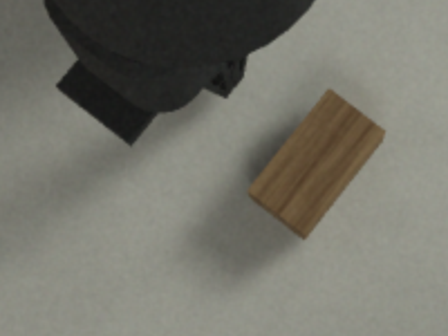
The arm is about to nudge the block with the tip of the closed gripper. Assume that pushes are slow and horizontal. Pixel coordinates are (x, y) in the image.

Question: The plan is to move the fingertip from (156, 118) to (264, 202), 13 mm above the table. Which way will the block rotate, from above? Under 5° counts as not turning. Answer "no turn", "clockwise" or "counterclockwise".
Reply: counterclockwise
